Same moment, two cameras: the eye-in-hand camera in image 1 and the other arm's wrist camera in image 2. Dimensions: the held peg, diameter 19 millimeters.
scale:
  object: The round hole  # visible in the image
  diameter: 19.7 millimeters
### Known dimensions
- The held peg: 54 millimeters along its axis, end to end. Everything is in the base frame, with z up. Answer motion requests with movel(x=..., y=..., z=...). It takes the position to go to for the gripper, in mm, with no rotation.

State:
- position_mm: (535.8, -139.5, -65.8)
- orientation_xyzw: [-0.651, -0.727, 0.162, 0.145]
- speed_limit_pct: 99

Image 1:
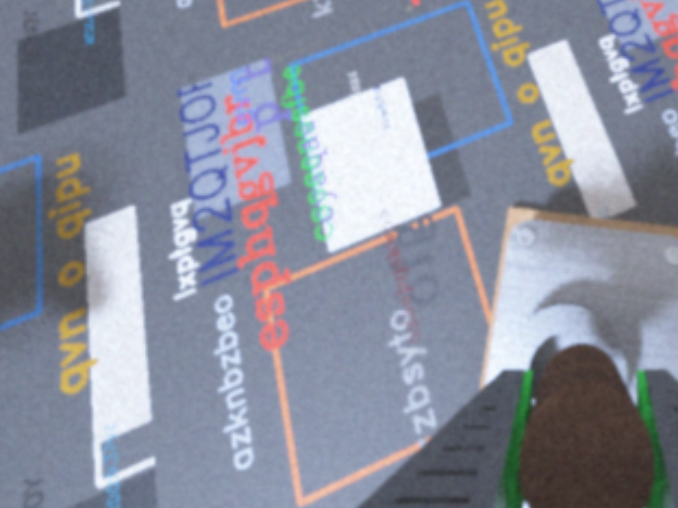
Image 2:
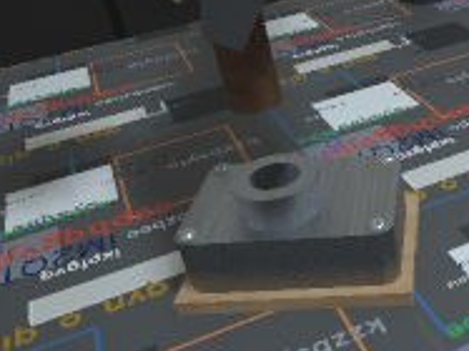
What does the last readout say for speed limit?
99%
